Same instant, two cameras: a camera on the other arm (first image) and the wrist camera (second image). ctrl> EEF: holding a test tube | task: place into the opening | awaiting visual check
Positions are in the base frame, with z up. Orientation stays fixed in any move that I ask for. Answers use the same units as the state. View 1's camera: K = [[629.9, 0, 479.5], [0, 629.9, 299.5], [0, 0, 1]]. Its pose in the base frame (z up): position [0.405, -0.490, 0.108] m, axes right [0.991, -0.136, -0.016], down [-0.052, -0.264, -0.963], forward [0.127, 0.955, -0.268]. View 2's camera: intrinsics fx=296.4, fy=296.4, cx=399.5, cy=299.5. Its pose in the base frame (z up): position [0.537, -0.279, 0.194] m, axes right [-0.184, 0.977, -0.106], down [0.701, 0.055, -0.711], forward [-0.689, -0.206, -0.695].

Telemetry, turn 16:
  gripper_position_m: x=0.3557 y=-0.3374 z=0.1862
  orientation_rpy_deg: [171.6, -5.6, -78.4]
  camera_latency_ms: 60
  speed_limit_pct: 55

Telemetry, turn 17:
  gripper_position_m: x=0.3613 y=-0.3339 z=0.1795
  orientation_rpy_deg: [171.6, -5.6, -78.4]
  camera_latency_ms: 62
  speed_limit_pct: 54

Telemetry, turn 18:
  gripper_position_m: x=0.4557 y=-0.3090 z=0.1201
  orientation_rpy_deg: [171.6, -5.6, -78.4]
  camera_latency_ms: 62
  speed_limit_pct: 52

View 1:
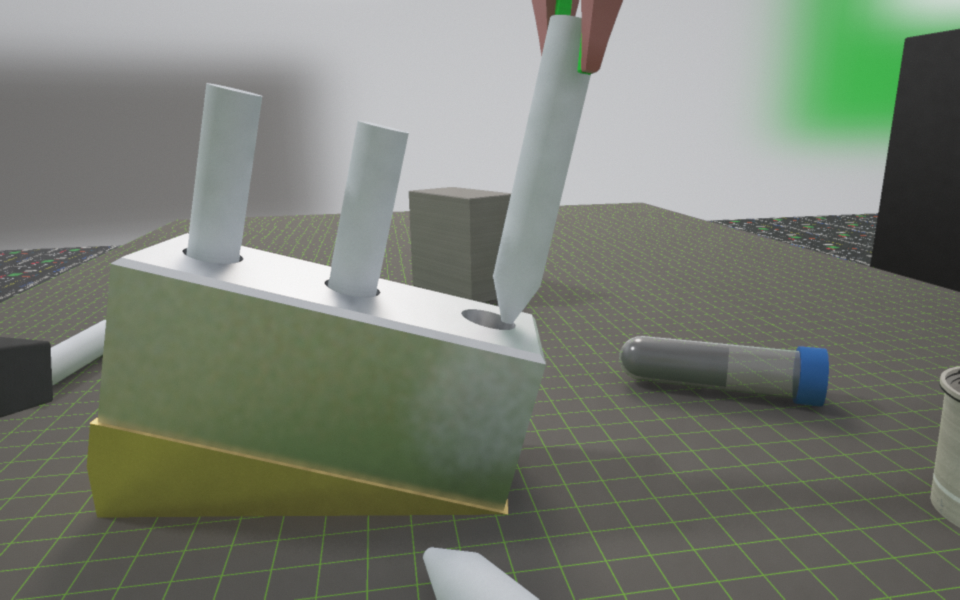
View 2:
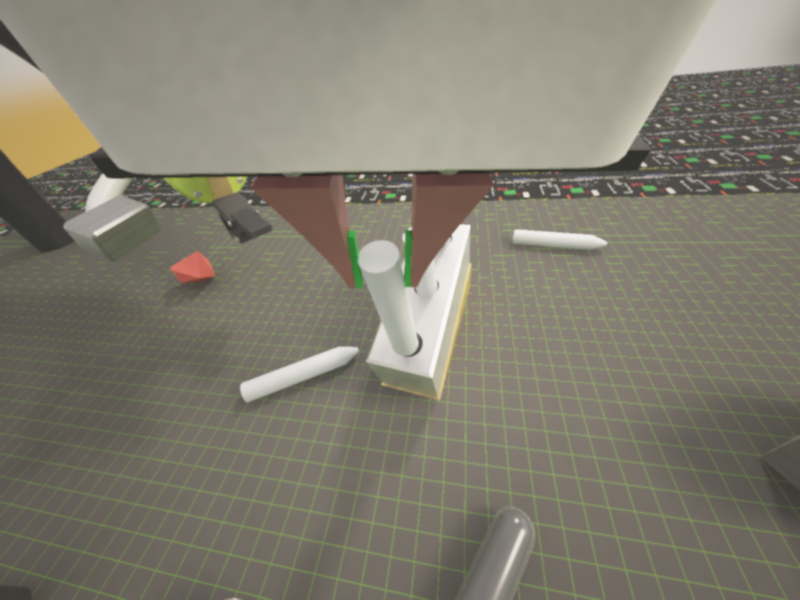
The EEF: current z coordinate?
0.1201 m
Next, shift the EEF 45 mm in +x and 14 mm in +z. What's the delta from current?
x=0.0450 y=0.0000 z=0.0140
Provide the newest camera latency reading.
62 ms
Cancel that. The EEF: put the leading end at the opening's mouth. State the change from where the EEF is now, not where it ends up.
x=-0.0058 y=-0.0001 z=0.0012
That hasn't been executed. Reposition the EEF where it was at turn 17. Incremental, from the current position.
x=-0.0944 y=-0.0249 z=0.0594
